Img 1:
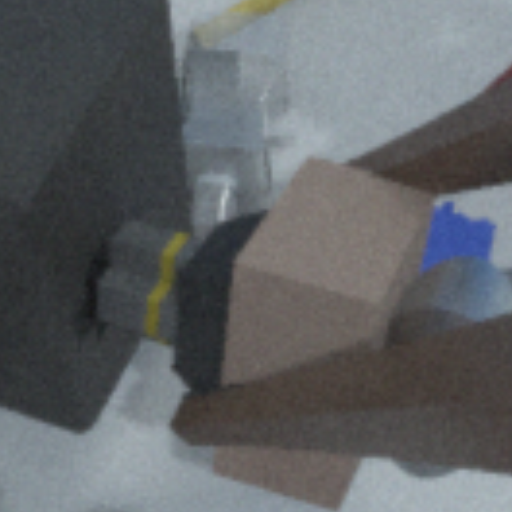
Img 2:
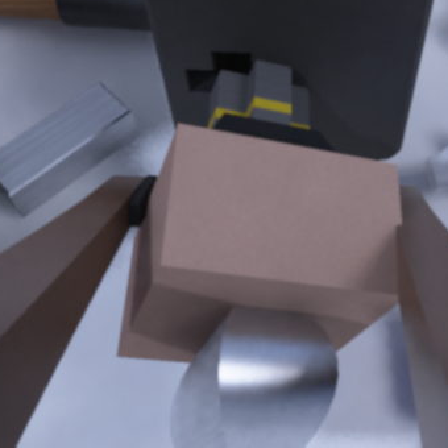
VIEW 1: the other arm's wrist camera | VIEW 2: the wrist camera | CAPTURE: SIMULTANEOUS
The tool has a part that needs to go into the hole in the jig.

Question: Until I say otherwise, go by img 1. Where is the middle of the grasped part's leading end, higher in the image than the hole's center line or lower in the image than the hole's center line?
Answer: Higher
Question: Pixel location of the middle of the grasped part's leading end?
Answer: (117, 273)
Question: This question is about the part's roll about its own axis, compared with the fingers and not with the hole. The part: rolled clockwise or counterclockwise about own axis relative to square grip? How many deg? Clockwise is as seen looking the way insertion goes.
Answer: 19° clockwise
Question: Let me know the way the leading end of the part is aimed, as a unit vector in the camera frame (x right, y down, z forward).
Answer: [-0.94, -0.30, 0.16]
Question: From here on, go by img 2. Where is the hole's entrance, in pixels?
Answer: (234, 83)
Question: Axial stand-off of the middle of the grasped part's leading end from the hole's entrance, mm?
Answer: 0.6 mm
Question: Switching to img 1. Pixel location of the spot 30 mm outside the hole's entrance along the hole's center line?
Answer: (243, 337)
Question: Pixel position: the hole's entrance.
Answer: (101, 292)
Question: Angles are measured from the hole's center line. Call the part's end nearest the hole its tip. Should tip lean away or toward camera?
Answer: away
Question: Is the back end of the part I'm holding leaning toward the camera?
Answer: No.
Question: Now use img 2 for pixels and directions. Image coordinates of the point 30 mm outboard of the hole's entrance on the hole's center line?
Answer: (220, 198)
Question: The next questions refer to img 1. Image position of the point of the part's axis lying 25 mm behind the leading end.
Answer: (236, 308)
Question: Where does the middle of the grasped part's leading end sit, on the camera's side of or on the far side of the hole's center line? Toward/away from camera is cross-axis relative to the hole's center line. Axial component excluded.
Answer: Far side
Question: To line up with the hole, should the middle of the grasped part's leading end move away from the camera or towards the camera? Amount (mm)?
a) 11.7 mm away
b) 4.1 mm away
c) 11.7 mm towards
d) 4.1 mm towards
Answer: d
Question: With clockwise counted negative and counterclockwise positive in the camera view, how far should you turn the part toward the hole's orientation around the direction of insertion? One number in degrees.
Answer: +19°
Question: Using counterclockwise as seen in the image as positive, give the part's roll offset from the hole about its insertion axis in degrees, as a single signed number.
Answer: -19
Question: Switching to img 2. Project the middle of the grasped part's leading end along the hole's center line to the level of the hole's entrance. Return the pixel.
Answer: (260, 86)
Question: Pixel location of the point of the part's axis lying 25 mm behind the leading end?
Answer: (256, 183)
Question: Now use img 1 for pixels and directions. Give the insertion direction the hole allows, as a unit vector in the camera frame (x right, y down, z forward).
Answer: [-0.93, -0.32, 0.20]
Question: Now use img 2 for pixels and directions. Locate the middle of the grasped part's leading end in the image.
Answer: (260, 88)
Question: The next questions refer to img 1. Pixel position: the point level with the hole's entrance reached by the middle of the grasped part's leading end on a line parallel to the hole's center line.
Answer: (114, 273)
